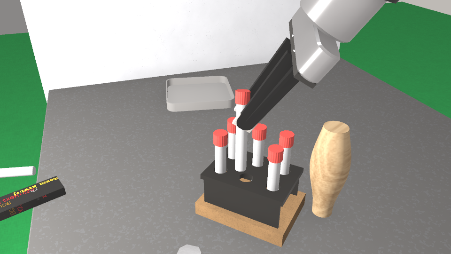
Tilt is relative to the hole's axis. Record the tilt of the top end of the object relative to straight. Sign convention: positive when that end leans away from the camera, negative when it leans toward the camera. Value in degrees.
13°

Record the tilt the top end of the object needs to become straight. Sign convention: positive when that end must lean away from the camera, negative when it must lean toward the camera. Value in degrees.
-13°

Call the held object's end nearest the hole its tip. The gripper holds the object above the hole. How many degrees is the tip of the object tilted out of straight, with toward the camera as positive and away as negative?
+13°

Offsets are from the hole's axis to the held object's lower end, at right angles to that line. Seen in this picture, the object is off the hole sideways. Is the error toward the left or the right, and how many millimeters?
Toward the left, 7 mm
